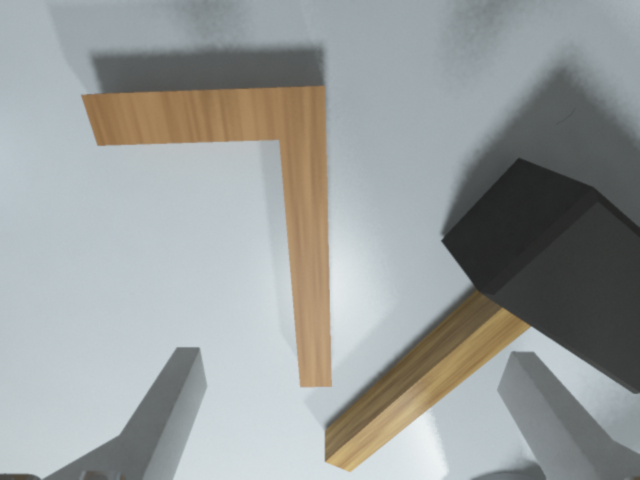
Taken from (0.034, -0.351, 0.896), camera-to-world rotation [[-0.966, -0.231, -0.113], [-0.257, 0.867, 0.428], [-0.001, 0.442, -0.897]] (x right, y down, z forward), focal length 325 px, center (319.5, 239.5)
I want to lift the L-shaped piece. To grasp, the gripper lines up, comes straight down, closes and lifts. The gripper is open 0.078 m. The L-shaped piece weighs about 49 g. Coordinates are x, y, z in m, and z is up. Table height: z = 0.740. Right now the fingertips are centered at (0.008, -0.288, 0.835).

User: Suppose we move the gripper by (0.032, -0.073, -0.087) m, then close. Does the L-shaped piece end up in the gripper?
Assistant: No.
